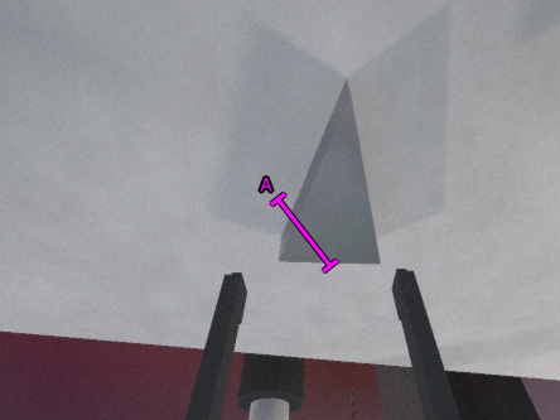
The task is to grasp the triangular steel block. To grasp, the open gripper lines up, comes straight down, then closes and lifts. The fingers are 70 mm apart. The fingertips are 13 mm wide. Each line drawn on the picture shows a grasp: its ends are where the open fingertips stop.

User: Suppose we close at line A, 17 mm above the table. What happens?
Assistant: It slips out of the fingers as they lift.
